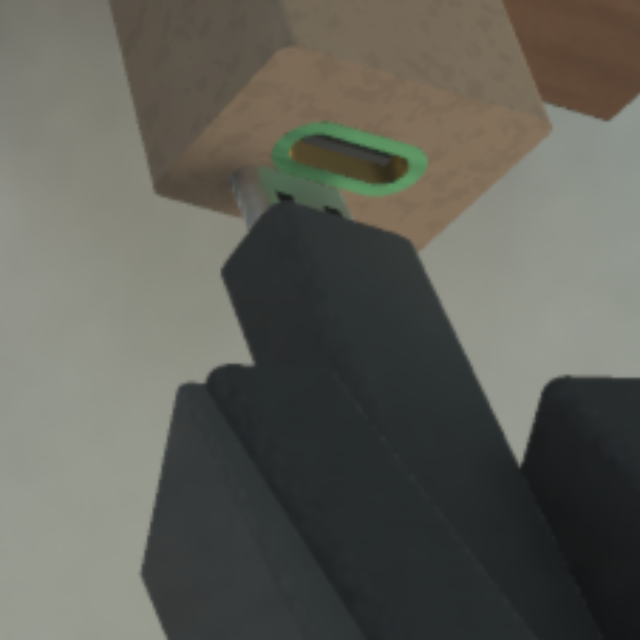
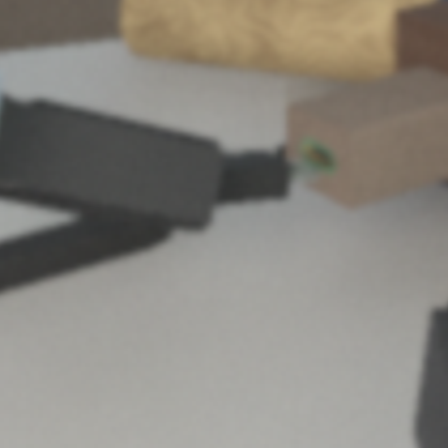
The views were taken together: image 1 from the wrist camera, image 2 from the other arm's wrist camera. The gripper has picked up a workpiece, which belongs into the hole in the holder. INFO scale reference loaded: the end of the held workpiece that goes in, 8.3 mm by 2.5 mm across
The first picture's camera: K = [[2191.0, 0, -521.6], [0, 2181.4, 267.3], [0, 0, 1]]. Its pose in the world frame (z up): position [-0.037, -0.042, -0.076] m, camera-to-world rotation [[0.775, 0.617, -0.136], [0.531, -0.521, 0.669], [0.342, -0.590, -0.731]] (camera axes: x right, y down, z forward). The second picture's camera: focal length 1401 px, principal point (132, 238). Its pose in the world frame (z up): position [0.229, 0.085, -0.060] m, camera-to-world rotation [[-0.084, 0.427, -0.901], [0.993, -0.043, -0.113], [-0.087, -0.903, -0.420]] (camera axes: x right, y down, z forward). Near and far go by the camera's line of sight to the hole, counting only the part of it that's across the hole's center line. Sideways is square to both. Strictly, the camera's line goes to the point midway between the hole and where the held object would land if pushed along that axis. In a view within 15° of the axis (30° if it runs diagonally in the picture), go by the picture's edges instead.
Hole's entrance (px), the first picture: (349, 159)
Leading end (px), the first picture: (285, 187)
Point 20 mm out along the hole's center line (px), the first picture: (426, 401)
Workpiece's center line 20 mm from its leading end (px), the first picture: (373, 393)
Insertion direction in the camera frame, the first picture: [0.02, -0.77, 0.63]
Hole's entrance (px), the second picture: (318, 156)
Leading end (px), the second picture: (308, 170)
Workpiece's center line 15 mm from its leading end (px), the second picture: (239, 177)
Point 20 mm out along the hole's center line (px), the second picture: (227, 183)
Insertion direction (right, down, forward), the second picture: [0.87, -0.27, 0.40]
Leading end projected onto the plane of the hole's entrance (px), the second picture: (310, 169)
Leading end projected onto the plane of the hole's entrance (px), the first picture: (283, 182)

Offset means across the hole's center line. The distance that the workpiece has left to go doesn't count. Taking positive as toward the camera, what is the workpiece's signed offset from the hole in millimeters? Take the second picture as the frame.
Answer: -3.9 mm

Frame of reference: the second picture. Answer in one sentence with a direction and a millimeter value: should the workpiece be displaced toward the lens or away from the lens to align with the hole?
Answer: It should be displaced 3.9 mm toward the lens.

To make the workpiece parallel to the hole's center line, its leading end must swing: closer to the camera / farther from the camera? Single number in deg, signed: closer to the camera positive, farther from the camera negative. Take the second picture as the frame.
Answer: 1.3

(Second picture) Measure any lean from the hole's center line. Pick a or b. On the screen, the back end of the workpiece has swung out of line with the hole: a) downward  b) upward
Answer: b

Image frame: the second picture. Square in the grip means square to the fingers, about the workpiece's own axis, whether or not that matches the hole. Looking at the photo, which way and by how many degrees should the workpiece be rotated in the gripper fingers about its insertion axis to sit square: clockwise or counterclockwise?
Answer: counterclockwise, 17.2°

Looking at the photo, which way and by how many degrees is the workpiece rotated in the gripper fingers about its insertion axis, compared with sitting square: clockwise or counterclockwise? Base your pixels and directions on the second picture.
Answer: clockwise, 17.2°
